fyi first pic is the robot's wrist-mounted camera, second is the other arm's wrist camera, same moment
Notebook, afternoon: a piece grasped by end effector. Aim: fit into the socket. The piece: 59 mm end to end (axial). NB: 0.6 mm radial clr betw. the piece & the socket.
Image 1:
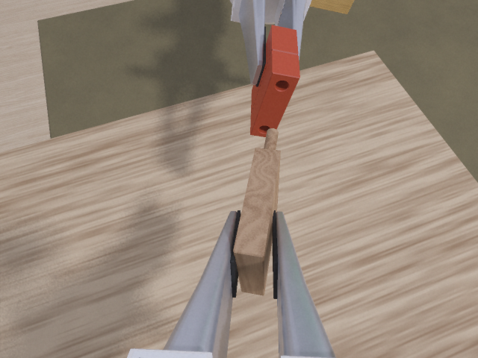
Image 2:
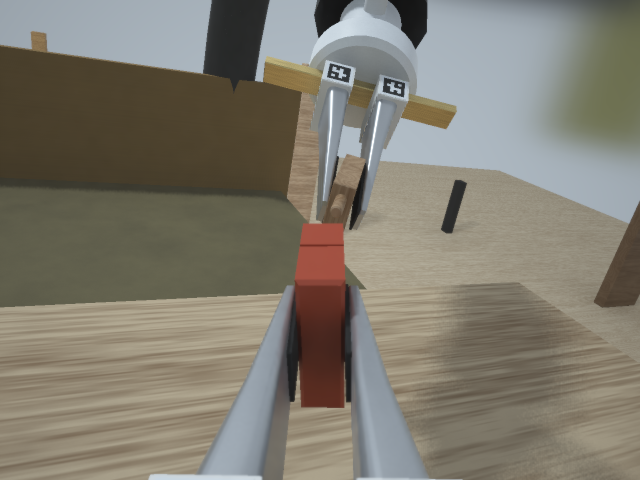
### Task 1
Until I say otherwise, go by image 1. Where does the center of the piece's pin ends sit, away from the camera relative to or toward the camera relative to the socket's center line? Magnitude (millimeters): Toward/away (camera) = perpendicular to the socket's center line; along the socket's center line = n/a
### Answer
Away, 1 mm
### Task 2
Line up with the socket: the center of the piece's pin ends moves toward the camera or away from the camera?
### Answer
Toward
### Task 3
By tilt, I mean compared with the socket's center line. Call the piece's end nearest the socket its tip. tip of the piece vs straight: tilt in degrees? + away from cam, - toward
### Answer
+2°
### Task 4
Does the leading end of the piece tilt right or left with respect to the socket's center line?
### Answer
Right
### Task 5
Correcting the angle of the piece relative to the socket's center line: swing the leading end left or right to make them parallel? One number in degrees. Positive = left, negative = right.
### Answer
+8
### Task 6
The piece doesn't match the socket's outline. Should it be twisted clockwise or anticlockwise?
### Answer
clockwise
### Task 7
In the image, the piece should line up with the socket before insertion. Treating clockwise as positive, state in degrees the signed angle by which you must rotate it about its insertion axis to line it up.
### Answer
+15°
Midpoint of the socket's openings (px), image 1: (272, 109)
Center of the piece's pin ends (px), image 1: (272, 154)
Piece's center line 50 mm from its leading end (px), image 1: (254, 255)
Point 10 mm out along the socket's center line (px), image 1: (272, 124)
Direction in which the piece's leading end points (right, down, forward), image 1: [0.20, -0.82, 0.54]
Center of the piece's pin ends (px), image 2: (325, 247)
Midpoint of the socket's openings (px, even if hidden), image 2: (324, 281)
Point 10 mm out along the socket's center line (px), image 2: (324, 267)
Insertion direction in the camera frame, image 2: [-0.04, 0.44, -0.89]
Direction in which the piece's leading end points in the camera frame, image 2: [-0.19, 0.44, -0.88]
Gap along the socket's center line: 28 mm
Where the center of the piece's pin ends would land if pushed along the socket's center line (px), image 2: (324, 283)
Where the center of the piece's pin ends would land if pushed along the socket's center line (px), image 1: (271, 110)
